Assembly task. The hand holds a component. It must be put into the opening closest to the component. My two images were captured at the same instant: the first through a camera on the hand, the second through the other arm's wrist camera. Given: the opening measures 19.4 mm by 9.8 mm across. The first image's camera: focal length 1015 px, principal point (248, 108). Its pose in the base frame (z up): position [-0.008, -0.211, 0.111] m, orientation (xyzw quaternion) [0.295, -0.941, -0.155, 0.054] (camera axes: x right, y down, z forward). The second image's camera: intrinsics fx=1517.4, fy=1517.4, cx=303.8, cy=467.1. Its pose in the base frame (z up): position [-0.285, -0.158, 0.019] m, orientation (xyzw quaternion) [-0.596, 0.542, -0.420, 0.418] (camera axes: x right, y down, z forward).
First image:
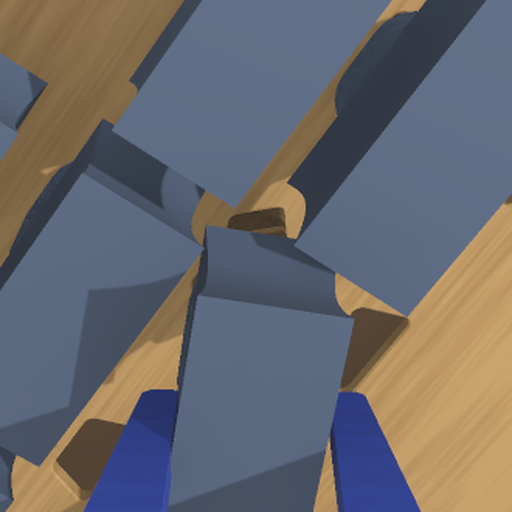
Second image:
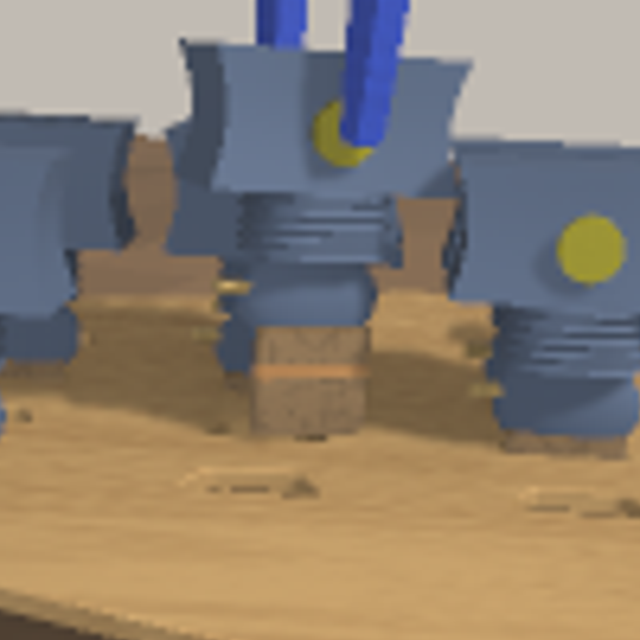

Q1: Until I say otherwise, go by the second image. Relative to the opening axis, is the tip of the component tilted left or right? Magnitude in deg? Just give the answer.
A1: 1° left
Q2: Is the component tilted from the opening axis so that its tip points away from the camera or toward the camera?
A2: toward
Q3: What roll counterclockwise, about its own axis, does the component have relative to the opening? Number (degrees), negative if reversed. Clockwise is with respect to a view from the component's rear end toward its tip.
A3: +26
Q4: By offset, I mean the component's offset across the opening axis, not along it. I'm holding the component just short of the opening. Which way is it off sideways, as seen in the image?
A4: Right.
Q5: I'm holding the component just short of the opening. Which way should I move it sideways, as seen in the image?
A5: Left.
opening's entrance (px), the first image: (233, 272)
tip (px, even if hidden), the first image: (250, 252)
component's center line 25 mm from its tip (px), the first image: (249, 323)
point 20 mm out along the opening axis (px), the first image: (232, 333)
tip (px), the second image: (297, 428)
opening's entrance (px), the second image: (266, 428)
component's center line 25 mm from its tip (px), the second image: (309, 269)
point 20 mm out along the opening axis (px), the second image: (271, 303)
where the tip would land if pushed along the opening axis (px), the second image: (297, 430)
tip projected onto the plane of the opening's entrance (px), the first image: (249, 251)
